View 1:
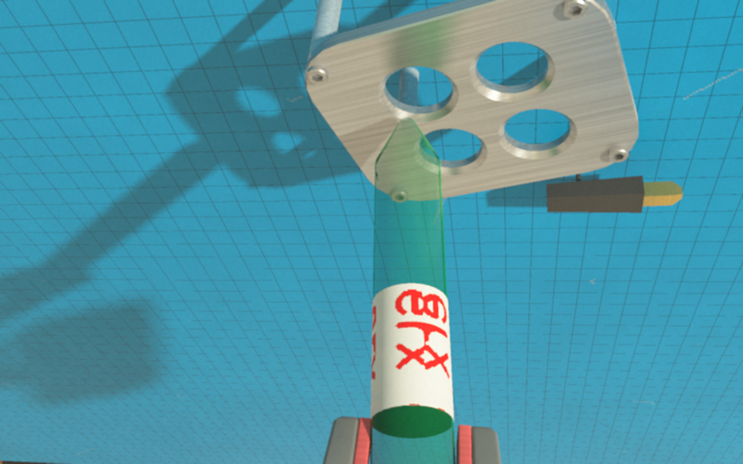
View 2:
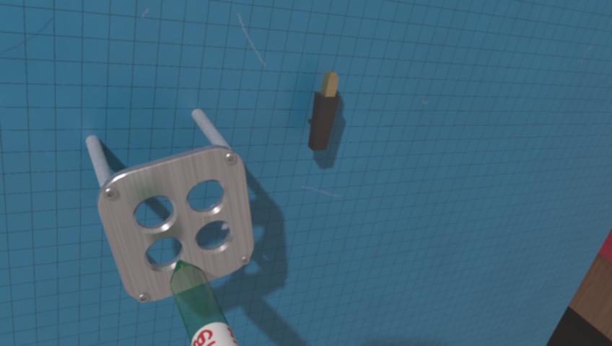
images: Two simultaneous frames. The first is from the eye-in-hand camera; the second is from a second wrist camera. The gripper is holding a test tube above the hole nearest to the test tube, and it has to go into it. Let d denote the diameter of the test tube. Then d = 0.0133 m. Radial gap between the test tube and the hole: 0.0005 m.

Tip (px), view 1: (406, 122)
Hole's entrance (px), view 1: (418, 95)
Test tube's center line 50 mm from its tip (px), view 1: (410, 330)
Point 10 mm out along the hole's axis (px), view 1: (415, 132)
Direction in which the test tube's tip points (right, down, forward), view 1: [0.01, -0.80, 0.59]
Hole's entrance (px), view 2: (166, 254)
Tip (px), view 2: (180, 263)
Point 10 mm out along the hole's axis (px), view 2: (172, 270)
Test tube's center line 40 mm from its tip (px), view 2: (208, 330)
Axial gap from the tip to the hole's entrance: 3.1 mm
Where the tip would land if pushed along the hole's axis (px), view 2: (178, 258)
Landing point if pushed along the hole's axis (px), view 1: (407, 112)
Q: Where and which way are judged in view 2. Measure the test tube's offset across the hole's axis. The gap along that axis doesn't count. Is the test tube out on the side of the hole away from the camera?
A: Yes
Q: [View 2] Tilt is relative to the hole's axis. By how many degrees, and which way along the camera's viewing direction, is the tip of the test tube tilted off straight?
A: 5.5° away from the camera
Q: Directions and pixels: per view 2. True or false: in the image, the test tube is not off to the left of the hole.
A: True
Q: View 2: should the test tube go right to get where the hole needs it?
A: no
